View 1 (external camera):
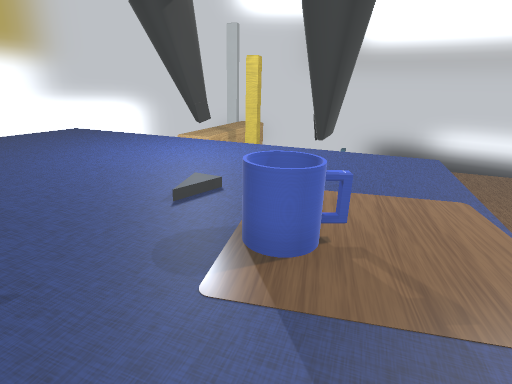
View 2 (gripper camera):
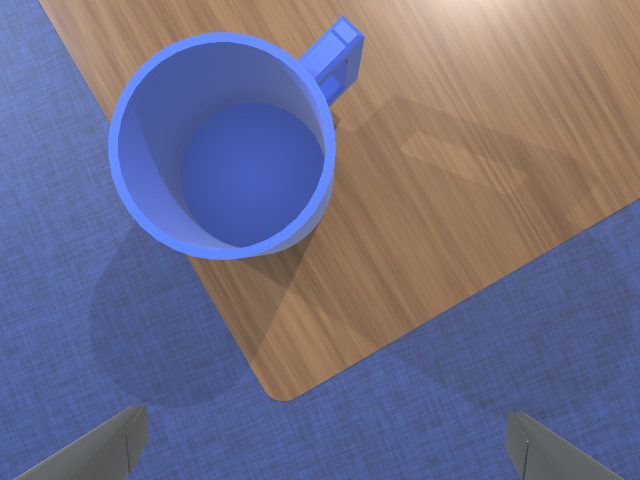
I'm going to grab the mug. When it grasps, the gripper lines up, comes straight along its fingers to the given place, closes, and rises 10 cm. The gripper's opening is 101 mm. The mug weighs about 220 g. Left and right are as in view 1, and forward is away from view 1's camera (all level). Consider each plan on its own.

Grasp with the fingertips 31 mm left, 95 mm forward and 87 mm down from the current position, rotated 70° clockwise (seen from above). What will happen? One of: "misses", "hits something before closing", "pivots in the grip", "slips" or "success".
misses

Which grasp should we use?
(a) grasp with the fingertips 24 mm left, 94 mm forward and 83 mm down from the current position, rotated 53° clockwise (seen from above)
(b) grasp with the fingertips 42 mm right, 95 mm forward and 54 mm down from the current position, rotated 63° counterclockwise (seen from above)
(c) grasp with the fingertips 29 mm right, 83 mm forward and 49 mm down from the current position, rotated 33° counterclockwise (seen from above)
(c)

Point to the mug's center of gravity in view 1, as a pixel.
[287, 205]

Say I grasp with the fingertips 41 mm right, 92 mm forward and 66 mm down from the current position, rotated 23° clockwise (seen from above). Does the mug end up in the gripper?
Yes.

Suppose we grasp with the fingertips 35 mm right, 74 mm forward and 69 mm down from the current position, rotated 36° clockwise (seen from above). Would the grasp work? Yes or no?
No

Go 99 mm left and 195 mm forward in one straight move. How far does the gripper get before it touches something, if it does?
All the way

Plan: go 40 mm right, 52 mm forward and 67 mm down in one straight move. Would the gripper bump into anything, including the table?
Yes

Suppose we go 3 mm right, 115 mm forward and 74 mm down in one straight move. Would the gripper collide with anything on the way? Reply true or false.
true

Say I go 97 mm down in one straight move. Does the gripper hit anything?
No

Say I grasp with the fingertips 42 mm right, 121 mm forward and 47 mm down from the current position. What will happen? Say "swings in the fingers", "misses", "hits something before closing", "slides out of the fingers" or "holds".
slides out of the fingers

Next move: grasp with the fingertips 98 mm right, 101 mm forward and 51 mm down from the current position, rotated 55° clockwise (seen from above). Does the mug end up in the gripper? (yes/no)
no

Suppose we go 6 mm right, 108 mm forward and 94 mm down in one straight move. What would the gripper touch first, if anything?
The mug
